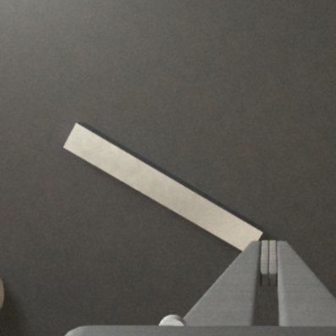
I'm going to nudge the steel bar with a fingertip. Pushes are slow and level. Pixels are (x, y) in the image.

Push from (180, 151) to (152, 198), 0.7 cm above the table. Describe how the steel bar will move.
It slides, and turns counterclockwise by about 20° (seen from above).
